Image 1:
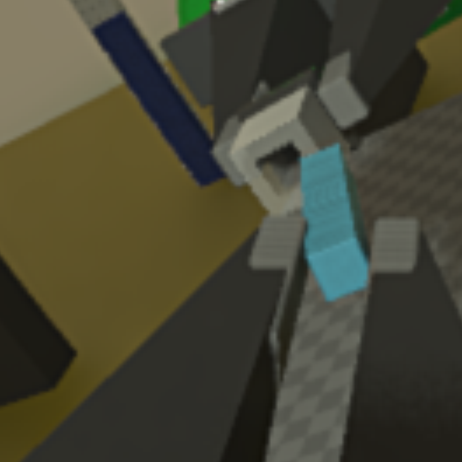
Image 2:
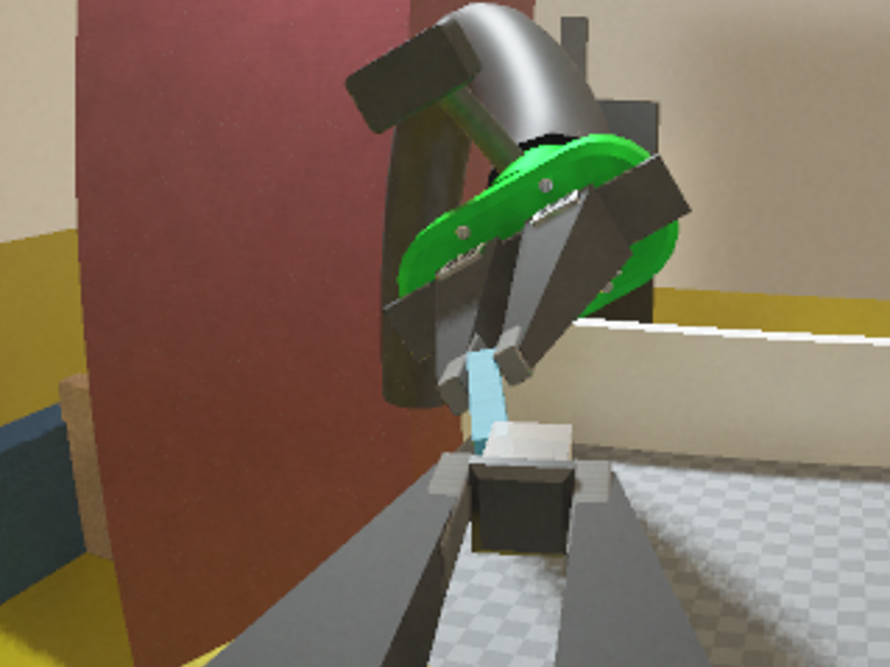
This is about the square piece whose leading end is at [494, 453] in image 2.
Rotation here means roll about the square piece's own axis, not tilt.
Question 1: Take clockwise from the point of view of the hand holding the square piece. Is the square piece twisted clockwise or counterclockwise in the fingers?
counterclockwise
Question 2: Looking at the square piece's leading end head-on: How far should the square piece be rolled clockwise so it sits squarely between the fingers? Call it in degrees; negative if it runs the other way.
-22
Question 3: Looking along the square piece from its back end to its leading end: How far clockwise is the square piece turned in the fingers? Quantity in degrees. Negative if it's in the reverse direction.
-22
